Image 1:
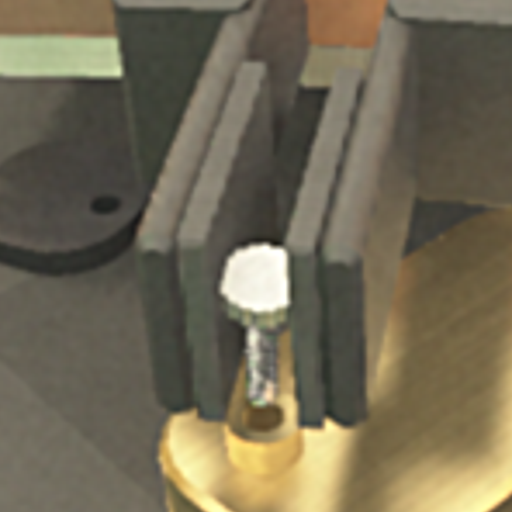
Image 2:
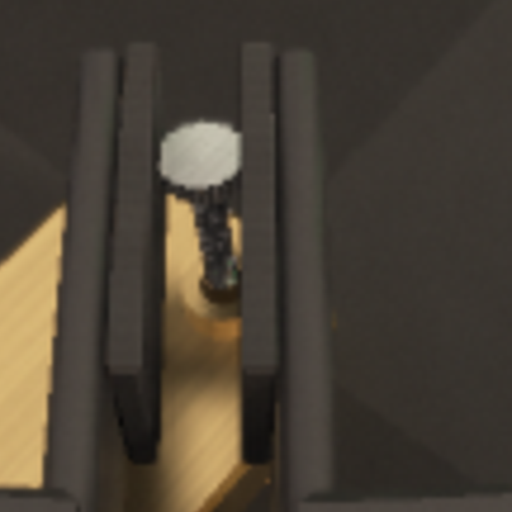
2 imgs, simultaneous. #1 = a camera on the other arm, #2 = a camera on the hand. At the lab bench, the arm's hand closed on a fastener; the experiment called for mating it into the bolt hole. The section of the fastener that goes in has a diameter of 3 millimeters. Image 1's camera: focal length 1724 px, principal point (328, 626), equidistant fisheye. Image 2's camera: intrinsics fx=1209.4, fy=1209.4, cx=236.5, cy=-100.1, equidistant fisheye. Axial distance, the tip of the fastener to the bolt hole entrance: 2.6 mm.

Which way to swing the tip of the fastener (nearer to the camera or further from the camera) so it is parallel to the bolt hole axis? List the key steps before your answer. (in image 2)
If it were straight, the fastener would be seen about 27° from end-on
It's seen about 37° from end-on
Its upper end leans 37 - 27 = 10° further from the camera, so its tip points nearer to the camera
Final answer: further
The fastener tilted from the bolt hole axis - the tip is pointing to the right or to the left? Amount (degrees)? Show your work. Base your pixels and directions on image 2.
Tip at (222, 277)
10 mm back along its center line: (209, 205)
If it were straight, that would be at (220, 222)
The difference has a component of 10.6 px to the left
At about 12.2 px/mm, that's 10.6 / 12.2 = 0.9 mm
Its upper end leans asin(0.9 / 10) = 5° that way, so its tip points to the right
Final answer: right, 5°
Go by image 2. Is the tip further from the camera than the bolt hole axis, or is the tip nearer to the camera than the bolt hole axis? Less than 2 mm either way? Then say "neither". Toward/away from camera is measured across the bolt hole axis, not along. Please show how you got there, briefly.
Image 2: tip at (222, 277), bolt hole at (222, 285)
Image 1: tip at (262, 392), bolt hole at (263, 416)
Let g be the gap along the axis, d the offset away from image 2's camera, and s the offset to the right in image 2
s ≈ 0.0 mm
In image 2 it looks 0.7 mm out along the axis: 0.44 g + 0.9 d = 0.7
In image 1 it looks 2.3 mm out along the axis: 0.72 g - 0.67 d + 0.15 s = 2.3
Solving: g = 2.7 mm, d = -0.5 mm
Final answer: neither
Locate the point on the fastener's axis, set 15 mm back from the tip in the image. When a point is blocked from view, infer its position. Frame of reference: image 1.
(261, 287)
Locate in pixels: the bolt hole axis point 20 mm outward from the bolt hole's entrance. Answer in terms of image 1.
(248, 246)
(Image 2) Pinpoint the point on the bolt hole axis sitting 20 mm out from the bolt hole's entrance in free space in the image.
(219, 170)
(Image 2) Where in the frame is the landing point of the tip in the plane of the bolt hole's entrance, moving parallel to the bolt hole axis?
(222, 290)
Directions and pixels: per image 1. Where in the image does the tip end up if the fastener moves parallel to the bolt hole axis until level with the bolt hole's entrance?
(264, 413)
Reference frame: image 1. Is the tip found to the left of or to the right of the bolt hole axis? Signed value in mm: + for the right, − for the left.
0.1
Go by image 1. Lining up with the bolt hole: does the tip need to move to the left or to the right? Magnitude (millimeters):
left, 0.1 mm
